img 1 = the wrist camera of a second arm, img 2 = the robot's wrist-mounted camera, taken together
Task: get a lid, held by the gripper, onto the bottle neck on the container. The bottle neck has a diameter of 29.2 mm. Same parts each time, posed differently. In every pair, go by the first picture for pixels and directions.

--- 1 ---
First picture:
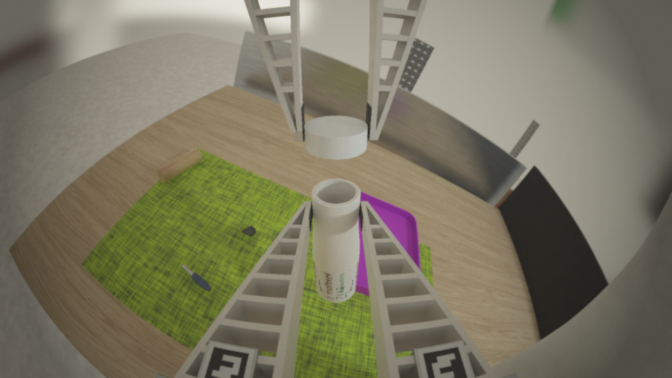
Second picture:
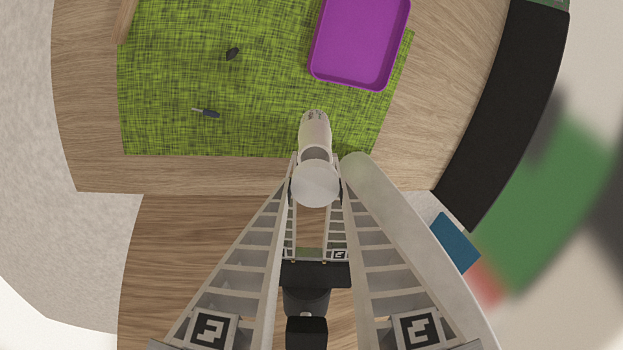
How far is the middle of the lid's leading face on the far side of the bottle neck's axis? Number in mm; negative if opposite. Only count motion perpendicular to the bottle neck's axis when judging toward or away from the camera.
0.0

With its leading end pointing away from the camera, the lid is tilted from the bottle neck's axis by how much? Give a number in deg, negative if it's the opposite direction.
0

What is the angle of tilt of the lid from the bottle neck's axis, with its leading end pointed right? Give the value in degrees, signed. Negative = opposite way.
0

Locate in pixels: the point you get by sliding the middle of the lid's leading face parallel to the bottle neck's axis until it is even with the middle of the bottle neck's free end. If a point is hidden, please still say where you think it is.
[336, 191]

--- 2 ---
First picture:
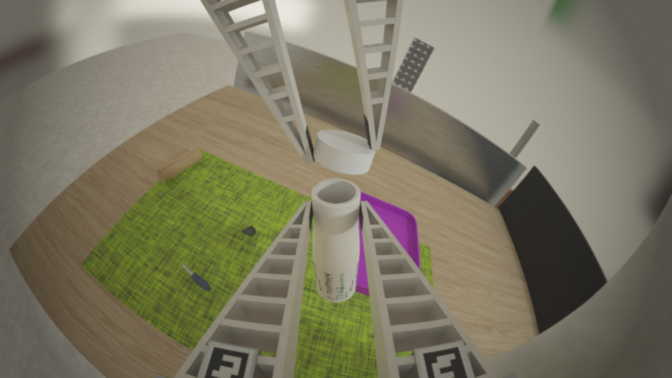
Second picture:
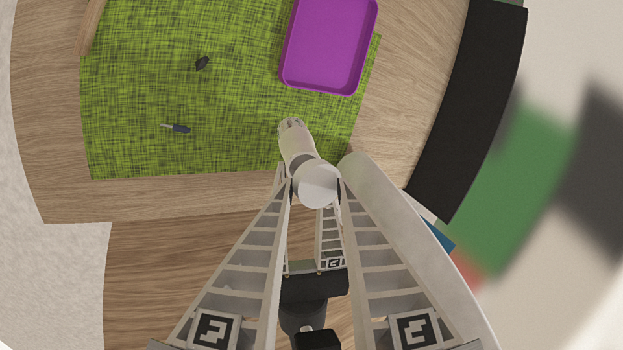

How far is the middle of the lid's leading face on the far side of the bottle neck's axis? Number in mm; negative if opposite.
0.9

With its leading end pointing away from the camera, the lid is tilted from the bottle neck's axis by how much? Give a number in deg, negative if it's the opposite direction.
-4

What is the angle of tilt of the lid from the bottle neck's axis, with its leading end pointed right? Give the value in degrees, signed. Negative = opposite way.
-14

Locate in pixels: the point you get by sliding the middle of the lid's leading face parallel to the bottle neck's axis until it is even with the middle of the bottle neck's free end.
[341, 190]

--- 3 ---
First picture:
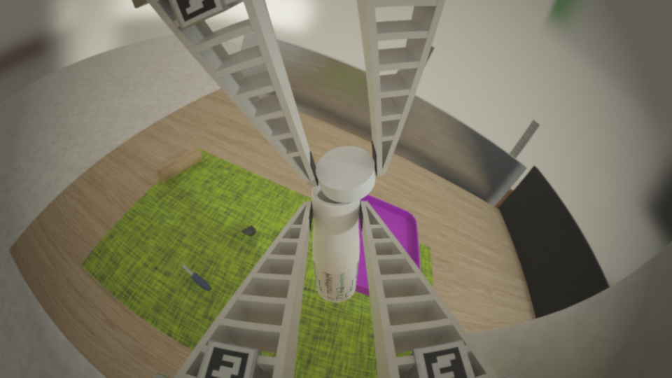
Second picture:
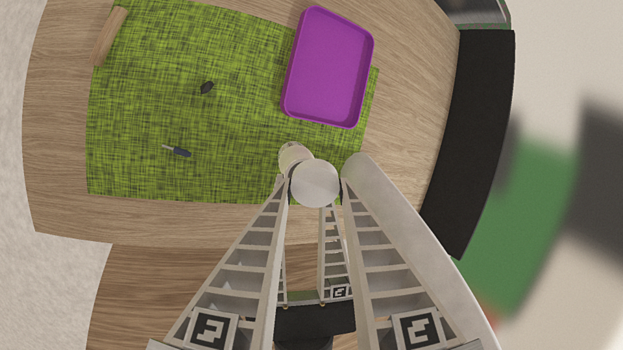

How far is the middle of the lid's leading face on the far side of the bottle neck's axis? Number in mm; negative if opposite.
0.9

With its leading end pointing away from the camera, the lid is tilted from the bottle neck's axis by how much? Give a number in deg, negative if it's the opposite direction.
18

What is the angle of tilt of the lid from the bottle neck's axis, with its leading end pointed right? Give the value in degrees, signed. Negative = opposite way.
9

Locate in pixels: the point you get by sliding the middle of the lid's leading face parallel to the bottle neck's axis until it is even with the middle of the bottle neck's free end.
[347, 190]
